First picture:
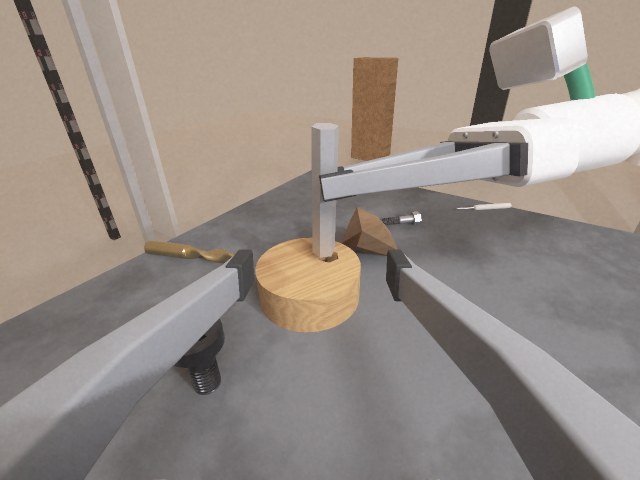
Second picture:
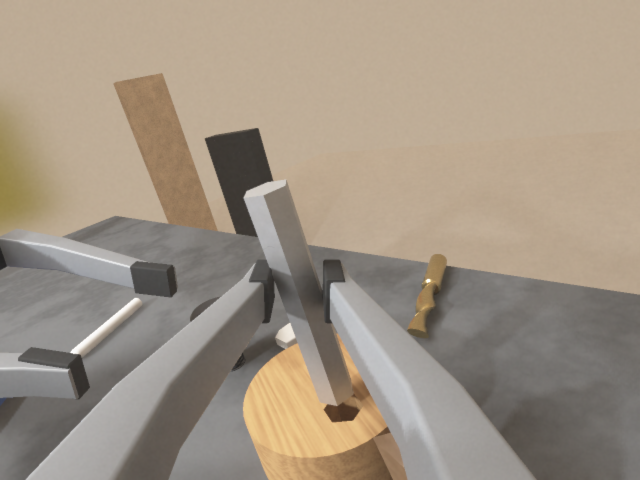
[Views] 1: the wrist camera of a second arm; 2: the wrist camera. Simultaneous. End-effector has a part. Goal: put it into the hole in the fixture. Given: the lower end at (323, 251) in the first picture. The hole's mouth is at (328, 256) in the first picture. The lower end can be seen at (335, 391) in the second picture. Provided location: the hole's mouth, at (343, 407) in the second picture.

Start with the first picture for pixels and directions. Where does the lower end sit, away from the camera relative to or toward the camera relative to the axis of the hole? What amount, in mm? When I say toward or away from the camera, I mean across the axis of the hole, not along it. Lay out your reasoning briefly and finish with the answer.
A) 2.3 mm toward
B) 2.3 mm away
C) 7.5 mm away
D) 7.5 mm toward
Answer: The first picture: lower end at (323, 251), hole at (328, 256)
The second picture: lower end at (335, 391), hole at (343, 407)
Let g be the gap along the axis, d the offset away from the first picture's camera, and s the offset to the right in the first picture
s ≈ -3.2 mm
In the first picture it looks 3.8 mm out along the axis: 0.83 g + 0.56 d = 3.8
In the second picture it looks -1.2 mm across the axis (right is positive): 0.95 d - 0.3 s = -1.2
Solving: g = 6.1 mm, d = -2.3 mm
Final answer: A
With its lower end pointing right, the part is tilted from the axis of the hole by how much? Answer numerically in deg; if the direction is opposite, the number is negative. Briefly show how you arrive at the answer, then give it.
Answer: Lower end at (323, 251)
50 mm back along its center line: (324, 190)
If it were straight, that would be at (322, 189)
The difference has a component of 2.0 px right
At about 1.48 px/mm, that's 2.0 / 1.48 = 1.4 mm
Its upper end leans asin(1.4 / 50) = 2° that way, so its lower end points left
Final answer: -2
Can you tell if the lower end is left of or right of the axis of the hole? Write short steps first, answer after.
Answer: Lower end at (323, 251), hole at (328, 256)
Gap along the axis ≈ 6.2 mm
Pushed straight in, it lands at (323, 257)
Its miss has a component of 4.2 px left
Scale that way ≈ 1.3 px/mm
Offset = 4.2 / 1.3 = 3.2 mm
Final answer: Left
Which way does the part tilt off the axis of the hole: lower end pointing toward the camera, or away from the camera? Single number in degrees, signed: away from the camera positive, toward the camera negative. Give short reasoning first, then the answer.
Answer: Lower end at (323, 251)
50 mm back along its center line: (324, 190)
If it were straight, that would be at (322, 189)
The difference has a component of 1.2 px toward the camera
At about 0.58 px/mm, that's 1.2 / 0.58 = 2.1 mm
Its upper end leans asin(2.1 / 50) = 2° that way, so its lower end points away from the camera
Final answer: 2
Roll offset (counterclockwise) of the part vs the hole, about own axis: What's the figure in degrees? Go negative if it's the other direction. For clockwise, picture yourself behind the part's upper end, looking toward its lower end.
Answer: -23
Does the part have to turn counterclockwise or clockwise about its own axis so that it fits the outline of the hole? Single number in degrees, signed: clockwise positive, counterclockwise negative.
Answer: -23
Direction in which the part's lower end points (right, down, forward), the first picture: [-0.02, 0.84, 0.55]
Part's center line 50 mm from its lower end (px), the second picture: (301, 293)
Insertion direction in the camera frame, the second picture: [0.24, 0.90, 0.36]
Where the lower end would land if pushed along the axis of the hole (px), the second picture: (338, 402)
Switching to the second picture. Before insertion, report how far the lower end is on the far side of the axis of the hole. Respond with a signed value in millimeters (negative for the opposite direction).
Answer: 3.8
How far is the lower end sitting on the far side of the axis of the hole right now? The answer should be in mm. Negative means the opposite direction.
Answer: 3.8
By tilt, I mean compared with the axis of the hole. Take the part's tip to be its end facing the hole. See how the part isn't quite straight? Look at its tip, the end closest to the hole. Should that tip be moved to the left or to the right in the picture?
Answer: Left
